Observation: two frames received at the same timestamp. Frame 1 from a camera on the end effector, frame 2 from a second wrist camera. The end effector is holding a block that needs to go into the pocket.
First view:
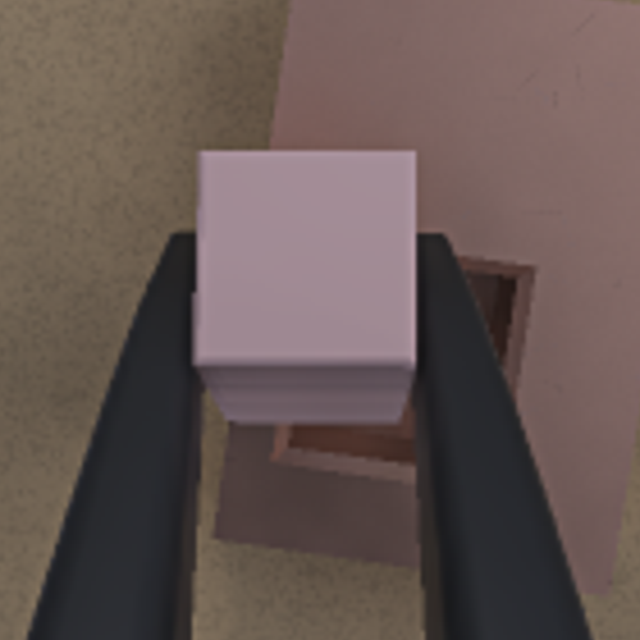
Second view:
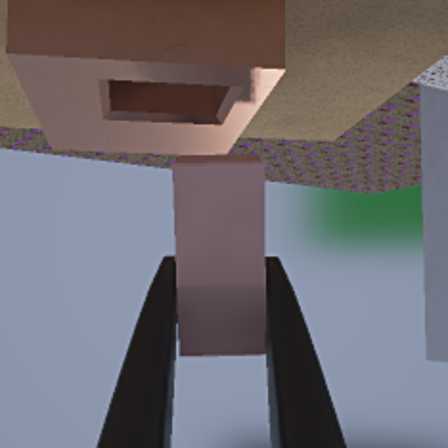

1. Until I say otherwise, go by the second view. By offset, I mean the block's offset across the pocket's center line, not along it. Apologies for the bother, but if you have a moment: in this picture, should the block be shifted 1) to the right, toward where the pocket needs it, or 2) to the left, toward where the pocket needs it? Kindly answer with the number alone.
2
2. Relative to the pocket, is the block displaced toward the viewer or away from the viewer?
Away from the viewer
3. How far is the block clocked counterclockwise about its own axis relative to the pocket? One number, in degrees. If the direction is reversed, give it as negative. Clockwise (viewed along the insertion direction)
+8
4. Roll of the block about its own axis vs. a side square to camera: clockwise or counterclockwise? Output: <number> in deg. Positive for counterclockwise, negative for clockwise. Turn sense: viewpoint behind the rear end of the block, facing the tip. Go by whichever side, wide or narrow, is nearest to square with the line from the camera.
0
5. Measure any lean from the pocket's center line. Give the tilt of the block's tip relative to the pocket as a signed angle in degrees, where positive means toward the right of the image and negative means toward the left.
-2°
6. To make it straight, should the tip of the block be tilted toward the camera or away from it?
The tip should be tilted 18° away from the camera.
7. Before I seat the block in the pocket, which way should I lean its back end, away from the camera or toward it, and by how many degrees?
Toward the camera, by 18 degrees.
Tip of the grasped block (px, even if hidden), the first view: [313, 338]
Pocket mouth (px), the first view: [403, 364]
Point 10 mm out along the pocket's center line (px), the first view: [408, 377]
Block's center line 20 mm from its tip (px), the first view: [310, 309]
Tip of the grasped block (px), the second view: [218, 158]
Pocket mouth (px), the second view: [167, 104]
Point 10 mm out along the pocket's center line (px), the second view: [166, 144]
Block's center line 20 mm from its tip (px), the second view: [219, 235]
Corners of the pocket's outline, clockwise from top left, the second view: [107, 82], [233, 89], [216, 122], [110, 118]
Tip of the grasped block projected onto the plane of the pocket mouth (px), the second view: [218, 111]
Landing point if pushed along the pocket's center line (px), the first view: [312, 325]
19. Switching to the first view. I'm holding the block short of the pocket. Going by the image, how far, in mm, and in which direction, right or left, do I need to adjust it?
12.5 mm, right
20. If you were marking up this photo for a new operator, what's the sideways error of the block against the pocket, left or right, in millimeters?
Left, 12.5 mm
